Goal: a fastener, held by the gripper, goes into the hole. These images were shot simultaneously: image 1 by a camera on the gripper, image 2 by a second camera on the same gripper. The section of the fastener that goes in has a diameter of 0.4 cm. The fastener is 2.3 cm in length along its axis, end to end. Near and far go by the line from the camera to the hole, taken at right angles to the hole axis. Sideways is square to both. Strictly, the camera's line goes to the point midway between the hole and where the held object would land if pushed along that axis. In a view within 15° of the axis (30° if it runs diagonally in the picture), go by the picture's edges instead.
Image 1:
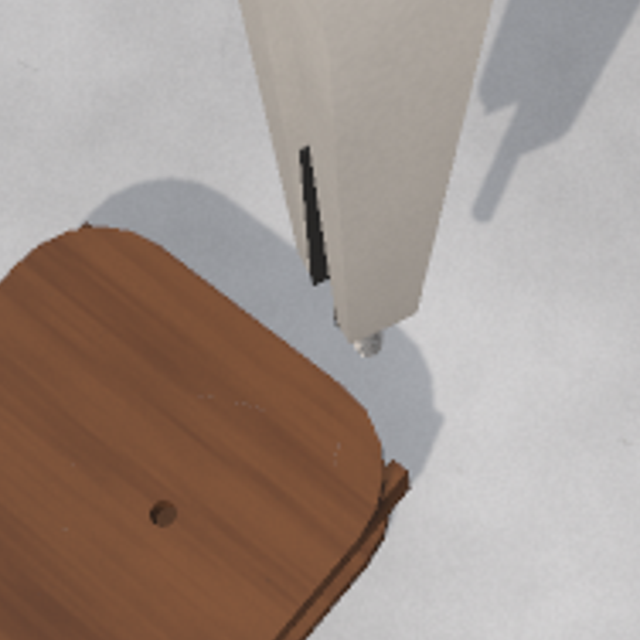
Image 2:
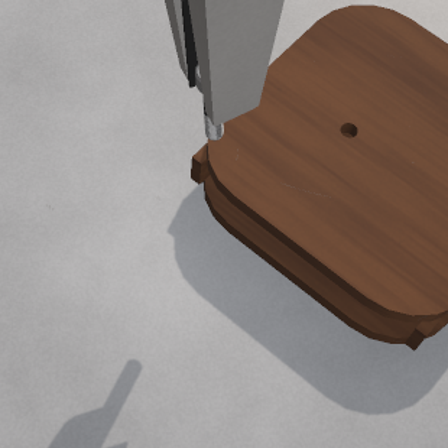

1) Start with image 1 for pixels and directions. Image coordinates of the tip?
[368, 344]
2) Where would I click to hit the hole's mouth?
[163, 513]
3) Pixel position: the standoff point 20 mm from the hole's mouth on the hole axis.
[127, 474]
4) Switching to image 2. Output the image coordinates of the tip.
[214, 132]
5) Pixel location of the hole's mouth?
[349, 130]
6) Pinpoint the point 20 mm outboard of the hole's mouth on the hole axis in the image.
[369, 75]
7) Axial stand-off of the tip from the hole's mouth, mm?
20.3 mm
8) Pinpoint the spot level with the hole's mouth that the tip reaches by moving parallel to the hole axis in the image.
[208, 185]
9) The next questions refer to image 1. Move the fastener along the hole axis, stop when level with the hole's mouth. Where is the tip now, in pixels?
[381, 398]
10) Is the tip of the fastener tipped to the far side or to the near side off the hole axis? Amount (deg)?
Hard to tell from this view: somewhere between 32.0° to the near side and 0.0°. A closer look or another angle would help.
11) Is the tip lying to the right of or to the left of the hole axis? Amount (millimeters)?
right, 38.4 mm
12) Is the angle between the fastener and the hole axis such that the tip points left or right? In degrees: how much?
Unclear from this view: probably between 26.0° left and 6.0° right. I'd look again from closer, or from another side.
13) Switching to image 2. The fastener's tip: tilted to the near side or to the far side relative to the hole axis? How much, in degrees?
Hard to tell from this view: probably between 2.0° to the far side and 35.0° to the far side. I'd look again from closer, or from another side.
